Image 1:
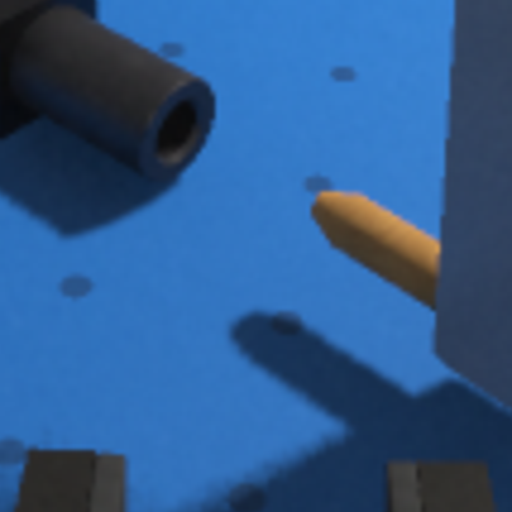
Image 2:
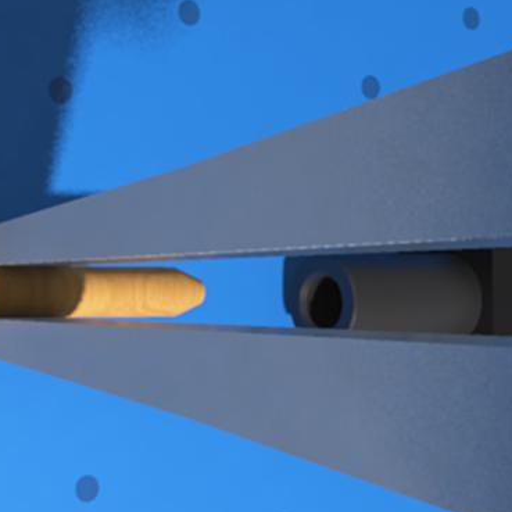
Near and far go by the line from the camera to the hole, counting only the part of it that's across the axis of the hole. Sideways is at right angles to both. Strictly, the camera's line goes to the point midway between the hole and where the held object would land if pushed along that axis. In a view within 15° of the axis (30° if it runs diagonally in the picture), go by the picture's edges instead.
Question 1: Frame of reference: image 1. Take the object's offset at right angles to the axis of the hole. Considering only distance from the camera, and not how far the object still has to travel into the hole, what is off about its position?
It is too close to the camera

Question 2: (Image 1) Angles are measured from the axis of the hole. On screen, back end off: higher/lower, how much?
Lower, 2°

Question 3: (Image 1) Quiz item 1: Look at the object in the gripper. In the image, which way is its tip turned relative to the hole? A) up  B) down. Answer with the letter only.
A

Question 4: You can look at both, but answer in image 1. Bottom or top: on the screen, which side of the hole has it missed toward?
top

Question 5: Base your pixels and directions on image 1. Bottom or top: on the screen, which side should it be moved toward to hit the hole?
bottom

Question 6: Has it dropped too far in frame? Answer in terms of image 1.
No
